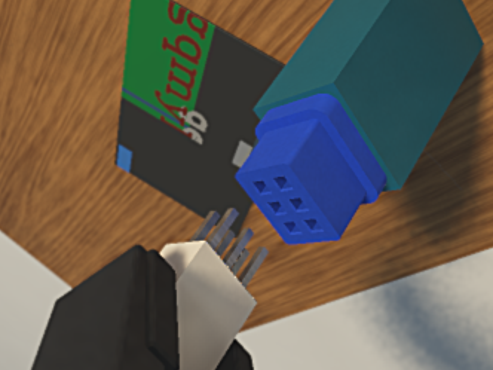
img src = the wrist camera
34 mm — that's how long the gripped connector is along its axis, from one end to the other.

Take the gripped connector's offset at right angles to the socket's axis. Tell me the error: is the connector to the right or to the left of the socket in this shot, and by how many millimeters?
To the left, 4.7 millimeters

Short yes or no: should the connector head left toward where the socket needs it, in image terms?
No

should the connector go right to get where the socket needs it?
yes

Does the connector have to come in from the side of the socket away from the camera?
Yes

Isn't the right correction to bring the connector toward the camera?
Yes
